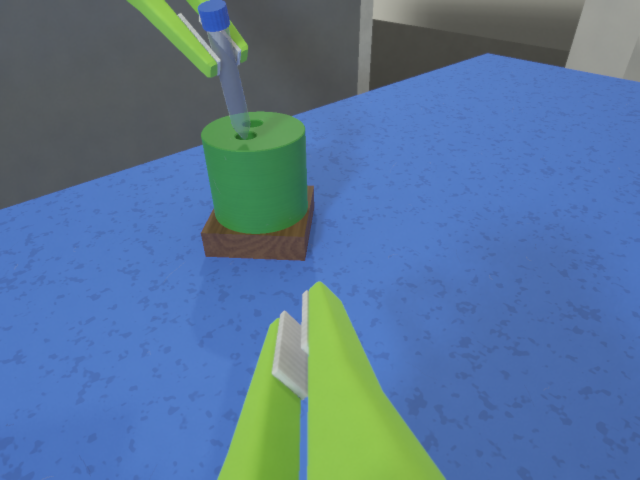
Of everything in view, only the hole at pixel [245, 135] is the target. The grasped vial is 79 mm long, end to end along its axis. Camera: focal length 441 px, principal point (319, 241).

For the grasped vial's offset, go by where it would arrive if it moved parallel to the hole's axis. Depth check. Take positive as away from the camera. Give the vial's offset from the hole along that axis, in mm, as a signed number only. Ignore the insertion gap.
-11.7

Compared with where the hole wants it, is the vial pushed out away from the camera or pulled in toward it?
Pulled in

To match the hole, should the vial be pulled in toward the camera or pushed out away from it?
Pushed out

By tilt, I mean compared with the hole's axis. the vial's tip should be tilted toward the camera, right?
yes

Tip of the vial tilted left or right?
Right

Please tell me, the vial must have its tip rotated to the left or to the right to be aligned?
To the left.
